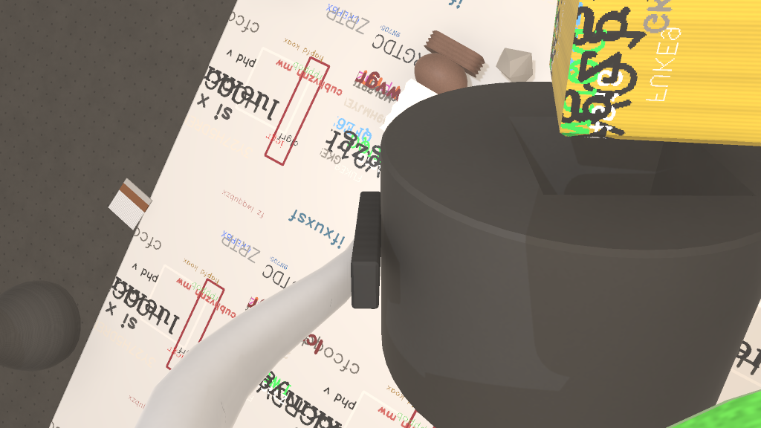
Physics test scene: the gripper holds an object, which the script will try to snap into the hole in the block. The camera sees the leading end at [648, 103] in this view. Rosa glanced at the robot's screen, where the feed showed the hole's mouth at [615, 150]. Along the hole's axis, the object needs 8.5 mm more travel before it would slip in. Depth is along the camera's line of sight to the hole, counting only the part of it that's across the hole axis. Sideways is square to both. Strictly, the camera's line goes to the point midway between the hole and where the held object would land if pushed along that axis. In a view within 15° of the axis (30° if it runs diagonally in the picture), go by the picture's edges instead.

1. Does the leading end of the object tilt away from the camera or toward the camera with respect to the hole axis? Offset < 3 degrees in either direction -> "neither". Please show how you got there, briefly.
If it were straight, the object would be seen about 71° from end-on
It's seen about 69° from end-on
Its rear end leans 71 - 69 = 2° toward the camera, so its leading end points away from the camera
=> neither

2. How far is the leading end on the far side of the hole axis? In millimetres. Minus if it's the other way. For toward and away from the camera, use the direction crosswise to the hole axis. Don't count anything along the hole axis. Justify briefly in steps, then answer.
Leading end at [648, 103], hole at [615, 150]
Gap along the axis ≈ 8.5 mm
Pushed straight in, it lands at [638, 145]
Its miss has a component of 8.6 px away from the camera
Scale that way ≈ 2.03 px/mm
Offset = 8.6 / 2.03 = 4.2 mm
=> 4.2

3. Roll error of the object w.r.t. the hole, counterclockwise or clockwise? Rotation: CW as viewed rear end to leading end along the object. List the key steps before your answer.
Across its leading end, its midline runs from [559, 100] to [741, 107]
Matched to the hole, that would run from [561, 105] to [735, 101]
So it's rolled about 10° clockwise
=> clockwise
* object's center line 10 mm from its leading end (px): [660, 50]
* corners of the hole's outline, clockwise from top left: [508, 116], [670, 117], [756, 196], [543, 194]
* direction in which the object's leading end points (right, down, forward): [0.03, 0.84, 0.55]
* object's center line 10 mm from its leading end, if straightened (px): [661, 50]
